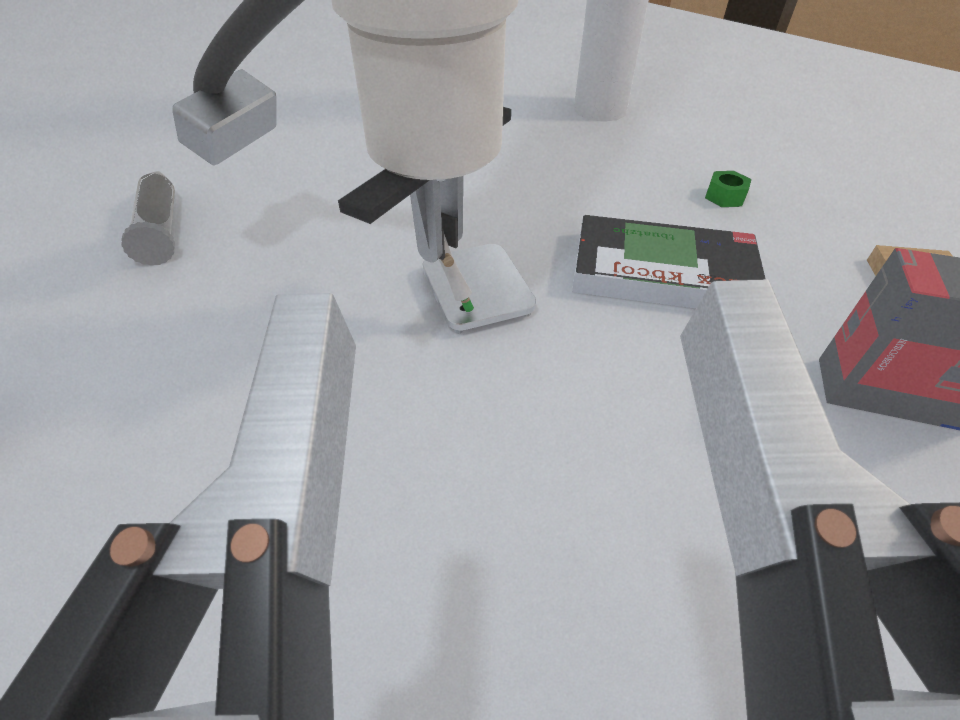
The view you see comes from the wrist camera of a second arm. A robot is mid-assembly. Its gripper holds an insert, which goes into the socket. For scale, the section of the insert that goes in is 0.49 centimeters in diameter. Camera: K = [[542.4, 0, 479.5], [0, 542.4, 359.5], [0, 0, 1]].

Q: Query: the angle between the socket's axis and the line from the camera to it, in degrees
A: 48

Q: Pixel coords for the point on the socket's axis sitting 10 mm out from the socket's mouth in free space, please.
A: [463, 294]

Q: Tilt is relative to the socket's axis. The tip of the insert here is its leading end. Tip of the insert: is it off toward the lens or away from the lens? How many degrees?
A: Toward the lens, 11°

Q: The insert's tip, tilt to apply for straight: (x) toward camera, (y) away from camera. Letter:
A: y

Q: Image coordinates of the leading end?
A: [469, 309]

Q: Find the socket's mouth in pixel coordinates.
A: [464, 308]

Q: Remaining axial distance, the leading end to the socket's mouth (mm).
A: 2.6 mm

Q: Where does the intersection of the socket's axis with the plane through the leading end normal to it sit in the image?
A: [463, 304]

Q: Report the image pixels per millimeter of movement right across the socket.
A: 1.8

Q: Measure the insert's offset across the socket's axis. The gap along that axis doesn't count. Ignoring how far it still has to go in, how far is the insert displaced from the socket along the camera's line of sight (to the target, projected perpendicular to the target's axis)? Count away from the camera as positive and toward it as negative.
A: -4.0 mm

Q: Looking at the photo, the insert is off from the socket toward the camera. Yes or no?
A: Yes

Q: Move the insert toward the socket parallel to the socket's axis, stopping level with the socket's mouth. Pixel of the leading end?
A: [469, 313]

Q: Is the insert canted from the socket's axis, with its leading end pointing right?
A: Yes

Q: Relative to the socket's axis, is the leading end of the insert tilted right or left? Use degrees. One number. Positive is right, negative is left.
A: 21
